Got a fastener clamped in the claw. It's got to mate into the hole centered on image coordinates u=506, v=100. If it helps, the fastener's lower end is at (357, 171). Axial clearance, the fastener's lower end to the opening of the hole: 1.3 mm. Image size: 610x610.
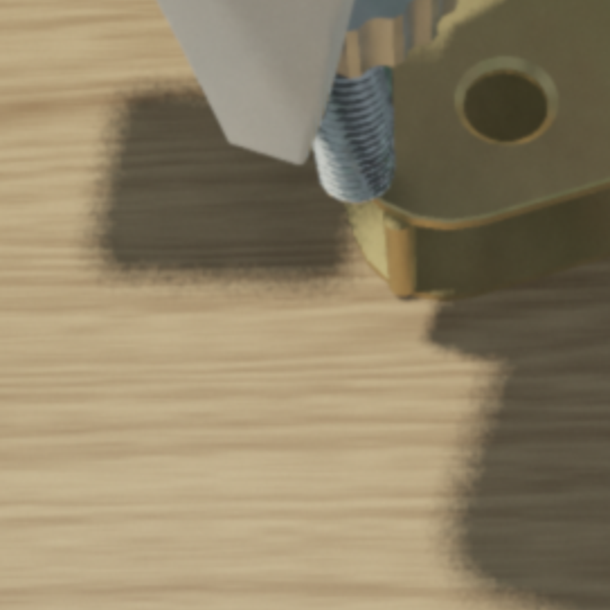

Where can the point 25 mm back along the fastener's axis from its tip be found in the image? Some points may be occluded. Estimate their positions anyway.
(346, 73)
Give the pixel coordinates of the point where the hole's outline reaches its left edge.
(463, 99)
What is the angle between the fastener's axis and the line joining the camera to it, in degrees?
31°
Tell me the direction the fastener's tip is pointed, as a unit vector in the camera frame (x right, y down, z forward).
[0.05, 0.40, 0.92]
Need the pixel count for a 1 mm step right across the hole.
6.4
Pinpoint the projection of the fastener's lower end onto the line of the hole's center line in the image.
(507, 95)
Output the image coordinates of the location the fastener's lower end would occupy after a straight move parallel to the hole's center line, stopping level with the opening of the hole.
(357, 175)
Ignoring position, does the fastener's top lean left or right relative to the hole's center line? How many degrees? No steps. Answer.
0°
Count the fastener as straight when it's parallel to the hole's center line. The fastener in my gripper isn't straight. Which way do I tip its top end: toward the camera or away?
Toward the camera.
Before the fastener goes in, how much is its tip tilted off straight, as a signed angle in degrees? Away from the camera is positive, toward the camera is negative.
-2°
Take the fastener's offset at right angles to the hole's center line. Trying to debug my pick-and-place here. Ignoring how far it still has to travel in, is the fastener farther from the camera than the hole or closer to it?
Closer
